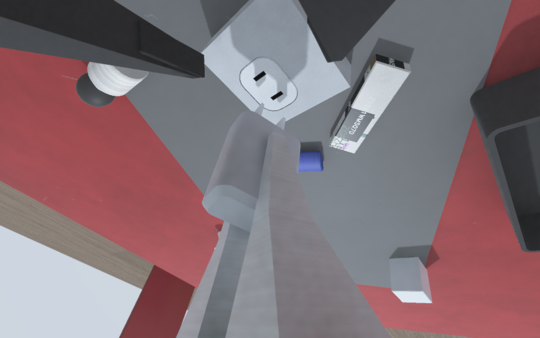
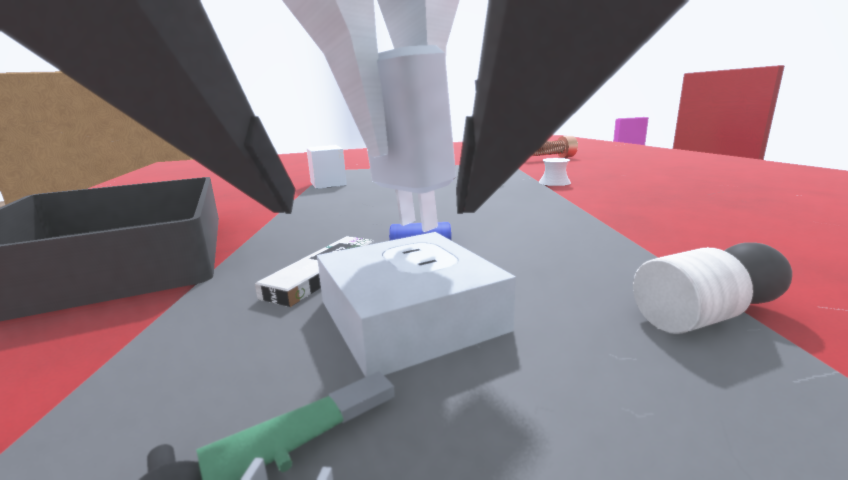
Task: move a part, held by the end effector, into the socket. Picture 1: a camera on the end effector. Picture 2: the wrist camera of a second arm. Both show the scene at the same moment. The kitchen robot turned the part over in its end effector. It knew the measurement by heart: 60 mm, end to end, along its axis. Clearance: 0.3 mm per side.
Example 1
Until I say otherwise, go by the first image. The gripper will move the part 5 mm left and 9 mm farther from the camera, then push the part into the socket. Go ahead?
No. That move goes the wrong way. Swing the part's back end 3° left and 4° farther from the camera, pivoting on its tip. Turn it 15° clockwise, as seen from its back end. Shift the part 5 mm left and 9 mm closer to the camera. Then guide it straight in.
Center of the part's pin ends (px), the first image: [270, 114]
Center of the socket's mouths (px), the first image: [268, 86]
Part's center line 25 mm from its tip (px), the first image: [262, 149]
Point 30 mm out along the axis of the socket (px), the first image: [253, 127]
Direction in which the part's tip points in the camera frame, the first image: [0.14, -0.73, 0.67]
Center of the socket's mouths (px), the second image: [419, 256]
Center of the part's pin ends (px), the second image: [418, 226]
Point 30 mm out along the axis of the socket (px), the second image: [415, 171]
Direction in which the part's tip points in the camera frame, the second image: [0.12, 0.93, 0.34]
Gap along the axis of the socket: 8 mm
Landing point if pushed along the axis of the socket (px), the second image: [419, 246]
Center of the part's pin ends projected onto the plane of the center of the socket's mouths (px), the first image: [273, 104]
